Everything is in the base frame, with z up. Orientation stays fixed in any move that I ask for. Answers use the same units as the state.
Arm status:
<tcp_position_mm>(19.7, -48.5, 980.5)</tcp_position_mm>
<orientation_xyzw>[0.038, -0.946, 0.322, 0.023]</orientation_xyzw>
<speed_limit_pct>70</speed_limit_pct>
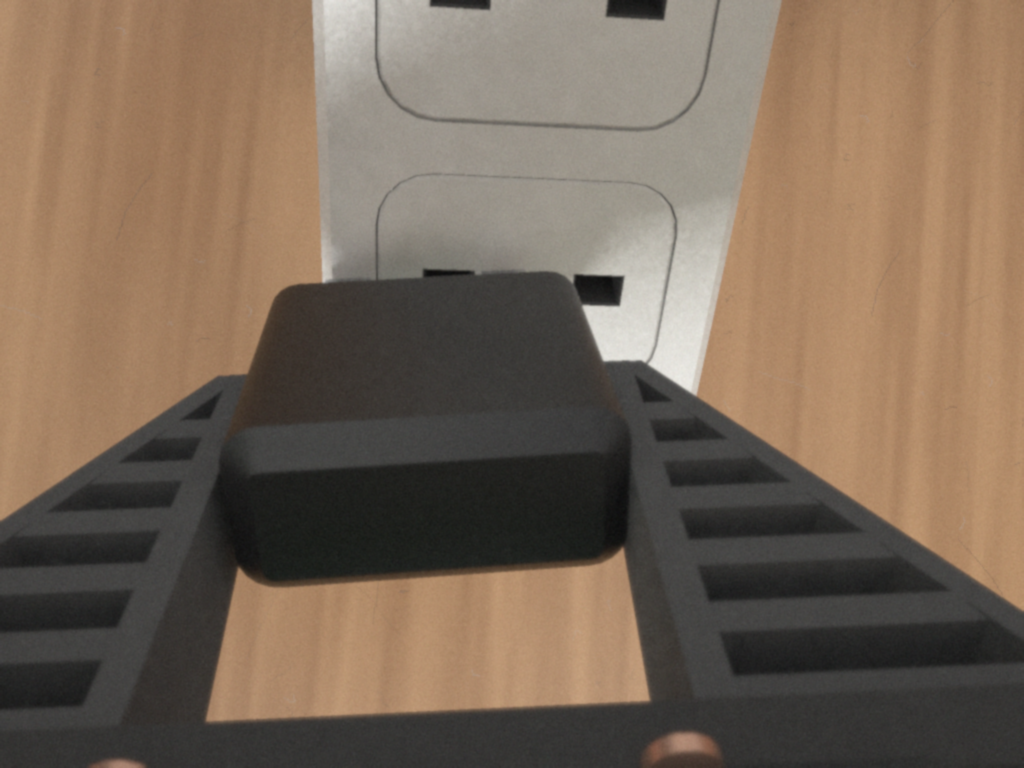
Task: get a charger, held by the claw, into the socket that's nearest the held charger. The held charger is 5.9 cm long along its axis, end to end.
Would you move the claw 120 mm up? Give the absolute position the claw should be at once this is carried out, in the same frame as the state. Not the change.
(19.7, -48.5, 1100.5)
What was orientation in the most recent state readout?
[0.038, -0.946, 0.322, 0.023]
